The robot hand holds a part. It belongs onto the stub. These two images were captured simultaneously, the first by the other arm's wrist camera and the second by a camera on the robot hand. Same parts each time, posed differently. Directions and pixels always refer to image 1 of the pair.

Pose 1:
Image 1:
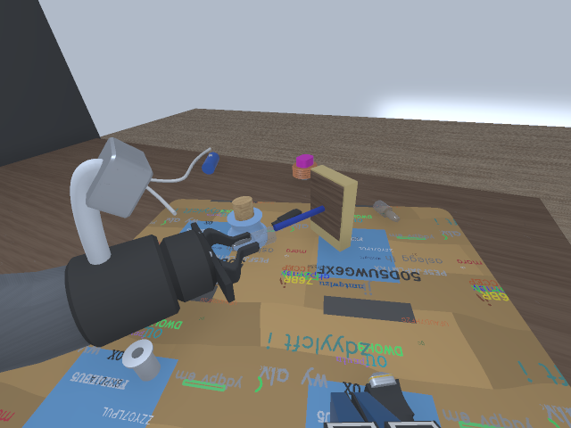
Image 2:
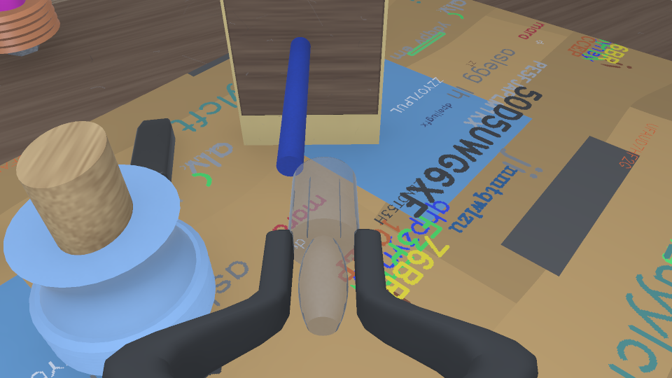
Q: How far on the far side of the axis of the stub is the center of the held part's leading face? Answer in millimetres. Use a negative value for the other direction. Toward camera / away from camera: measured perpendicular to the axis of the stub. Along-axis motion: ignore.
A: -8.7
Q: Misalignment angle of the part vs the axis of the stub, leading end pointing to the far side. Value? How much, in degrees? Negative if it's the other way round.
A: +3
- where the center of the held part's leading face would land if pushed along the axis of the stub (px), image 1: [279, 231]

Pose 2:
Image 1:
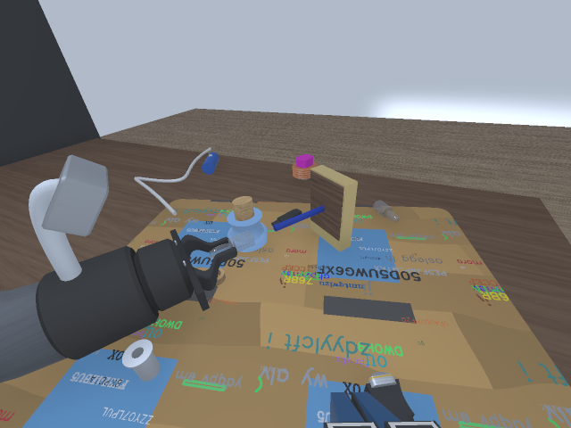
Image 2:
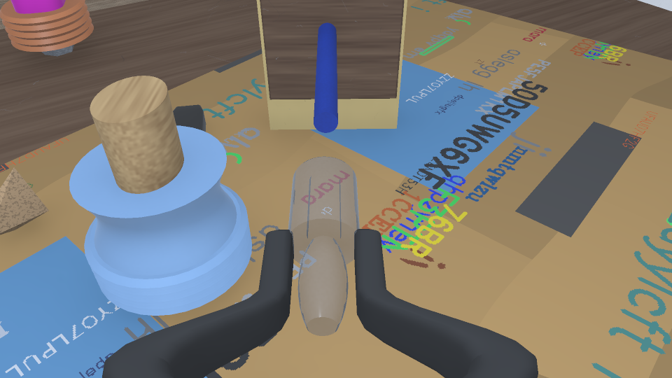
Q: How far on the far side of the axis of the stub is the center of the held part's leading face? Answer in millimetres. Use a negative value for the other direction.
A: 0.0
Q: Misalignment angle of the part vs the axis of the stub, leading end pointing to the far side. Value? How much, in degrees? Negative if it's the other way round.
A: 0
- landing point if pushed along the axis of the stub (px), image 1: [274, 228]
